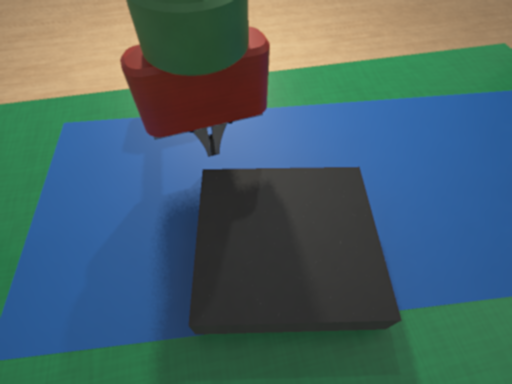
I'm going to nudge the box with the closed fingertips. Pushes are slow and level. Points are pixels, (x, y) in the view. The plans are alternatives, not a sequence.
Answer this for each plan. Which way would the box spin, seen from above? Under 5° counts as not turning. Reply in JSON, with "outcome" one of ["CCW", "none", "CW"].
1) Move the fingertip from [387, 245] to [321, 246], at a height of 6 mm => {"outcome": "none"}
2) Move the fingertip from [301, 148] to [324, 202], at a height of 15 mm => {"outcome": "CW"}
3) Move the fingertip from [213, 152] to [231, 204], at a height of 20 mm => {"outcome": "CCW"}
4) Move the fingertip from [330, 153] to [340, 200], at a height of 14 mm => {"outcome": "CW"}
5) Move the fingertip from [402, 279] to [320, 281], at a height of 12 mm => {"outcome": "CW"}
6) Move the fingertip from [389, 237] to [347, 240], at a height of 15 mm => {"outcome": "none"}
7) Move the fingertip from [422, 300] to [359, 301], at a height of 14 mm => {"outcome": "CW"}
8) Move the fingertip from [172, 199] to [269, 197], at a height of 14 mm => {"outcome": "CW"}
